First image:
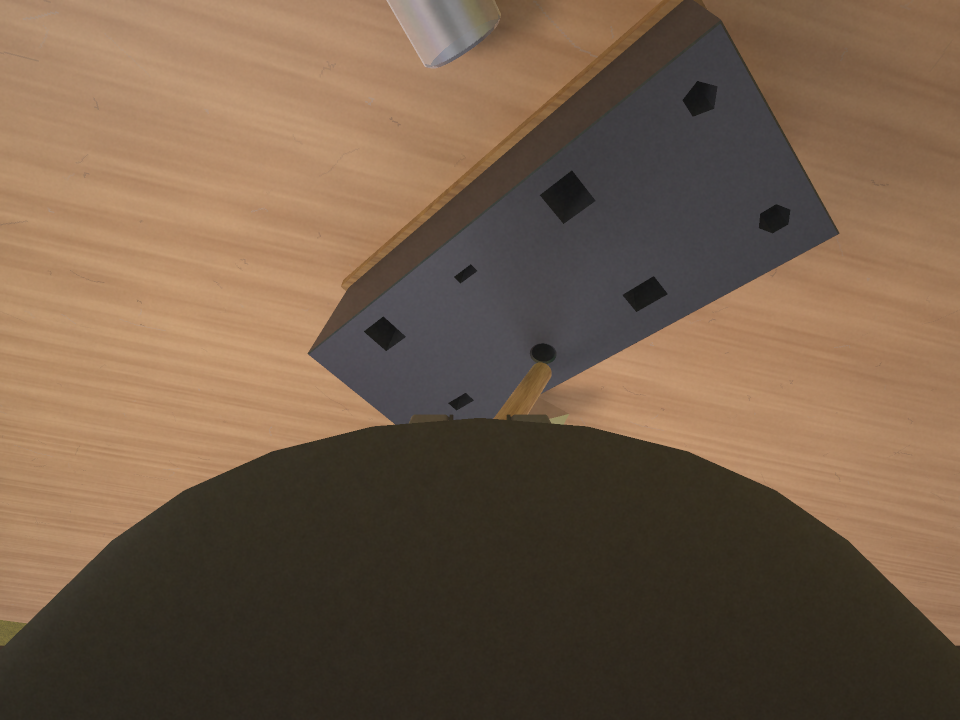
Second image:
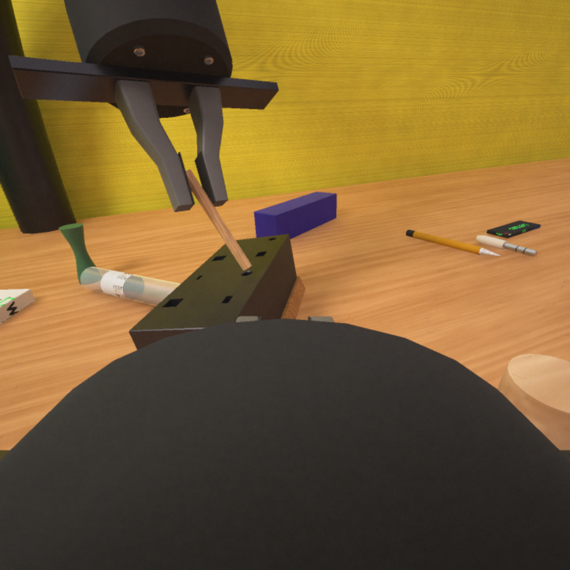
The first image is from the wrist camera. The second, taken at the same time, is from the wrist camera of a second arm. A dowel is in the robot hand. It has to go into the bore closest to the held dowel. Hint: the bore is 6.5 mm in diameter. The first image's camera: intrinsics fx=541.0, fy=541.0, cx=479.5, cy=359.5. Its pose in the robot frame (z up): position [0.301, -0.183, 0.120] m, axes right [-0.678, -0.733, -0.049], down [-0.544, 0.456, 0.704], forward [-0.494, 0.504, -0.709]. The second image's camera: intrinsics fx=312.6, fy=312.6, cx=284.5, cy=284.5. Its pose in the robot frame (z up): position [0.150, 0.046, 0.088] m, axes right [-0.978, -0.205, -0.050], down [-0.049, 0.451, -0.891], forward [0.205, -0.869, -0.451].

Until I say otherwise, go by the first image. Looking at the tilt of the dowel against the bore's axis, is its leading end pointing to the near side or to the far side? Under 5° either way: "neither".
far side
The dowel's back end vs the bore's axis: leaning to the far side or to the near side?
near side
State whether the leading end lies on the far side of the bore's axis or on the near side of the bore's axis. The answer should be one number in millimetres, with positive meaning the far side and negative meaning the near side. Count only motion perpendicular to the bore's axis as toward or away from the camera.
3.2
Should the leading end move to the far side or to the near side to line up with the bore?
near side
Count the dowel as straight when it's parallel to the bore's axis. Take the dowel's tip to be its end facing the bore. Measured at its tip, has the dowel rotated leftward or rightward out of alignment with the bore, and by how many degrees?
Rightward, 11.6°
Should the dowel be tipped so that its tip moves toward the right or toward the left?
Its tip should move toward the left.
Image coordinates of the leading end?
(541, 372)
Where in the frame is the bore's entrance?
(543, 353)
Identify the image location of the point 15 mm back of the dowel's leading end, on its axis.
(527, 392)
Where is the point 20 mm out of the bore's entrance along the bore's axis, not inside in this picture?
(539, 401)
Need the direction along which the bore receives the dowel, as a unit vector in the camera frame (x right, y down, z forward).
[0.14, -0.63, 0.77]
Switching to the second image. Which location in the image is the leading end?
(247, 267)
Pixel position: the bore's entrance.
(246, 273)
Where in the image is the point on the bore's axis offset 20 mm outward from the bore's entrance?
(238, 242)
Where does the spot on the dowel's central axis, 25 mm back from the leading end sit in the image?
(224, 231)
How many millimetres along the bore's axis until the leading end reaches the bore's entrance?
4.5 mm
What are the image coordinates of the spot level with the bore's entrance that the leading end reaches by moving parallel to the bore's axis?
(249, 274)
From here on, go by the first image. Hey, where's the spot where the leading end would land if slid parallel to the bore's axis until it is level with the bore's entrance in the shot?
(542, 362)
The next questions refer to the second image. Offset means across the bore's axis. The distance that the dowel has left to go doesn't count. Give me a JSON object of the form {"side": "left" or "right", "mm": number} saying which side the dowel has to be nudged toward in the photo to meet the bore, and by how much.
{"side": "left", "mm": 1.2}
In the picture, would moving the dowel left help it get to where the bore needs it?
Yes
